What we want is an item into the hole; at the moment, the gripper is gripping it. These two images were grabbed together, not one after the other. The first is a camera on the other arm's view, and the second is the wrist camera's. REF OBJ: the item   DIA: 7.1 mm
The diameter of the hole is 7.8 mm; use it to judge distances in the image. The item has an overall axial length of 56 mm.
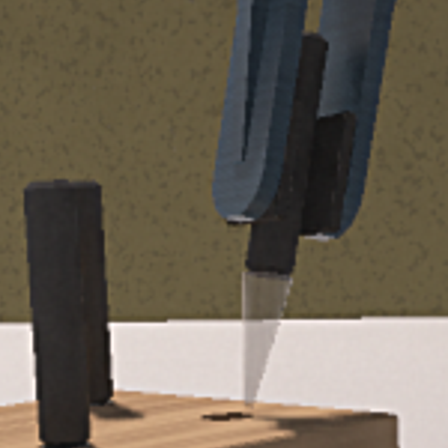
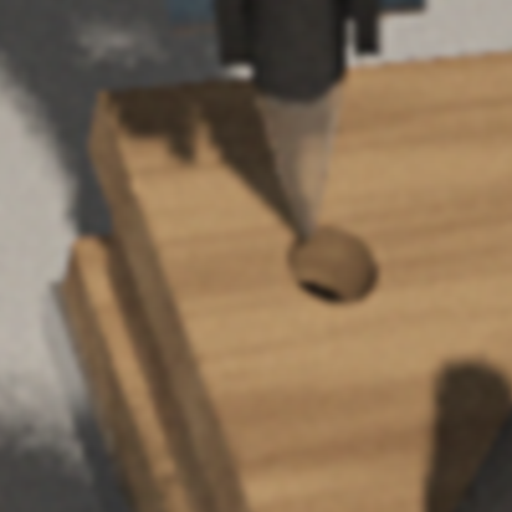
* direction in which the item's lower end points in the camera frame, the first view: [-0.16, 0.99, -0.05]

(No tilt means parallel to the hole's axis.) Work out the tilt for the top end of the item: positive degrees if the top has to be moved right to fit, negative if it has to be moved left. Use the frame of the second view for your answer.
+13°
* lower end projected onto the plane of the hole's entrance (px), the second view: [303, 241]
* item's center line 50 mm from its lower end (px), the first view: [299, 74]

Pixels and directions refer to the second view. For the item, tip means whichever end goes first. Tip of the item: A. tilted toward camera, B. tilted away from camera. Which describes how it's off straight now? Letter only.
B

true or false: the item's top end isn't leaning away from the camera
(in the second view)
true
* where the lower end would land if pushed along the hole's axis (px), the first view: [248, 416]
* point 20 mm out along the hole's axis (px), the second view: [399, 93]
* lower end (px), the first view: [247, 407]
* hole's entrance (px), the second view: [333, 265]

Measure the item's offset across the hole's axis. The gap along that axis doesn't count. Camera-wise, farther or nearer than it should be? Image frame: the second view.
Farther
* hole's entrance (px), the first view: [226, 416]
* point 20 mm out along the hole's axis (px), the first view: [219, 281]
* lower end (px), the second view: [307, 230]

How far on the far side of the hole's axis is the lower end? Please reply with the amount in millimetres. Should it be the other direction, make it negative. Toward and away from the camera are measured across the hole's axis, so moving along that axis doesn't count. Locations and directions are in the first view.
-1
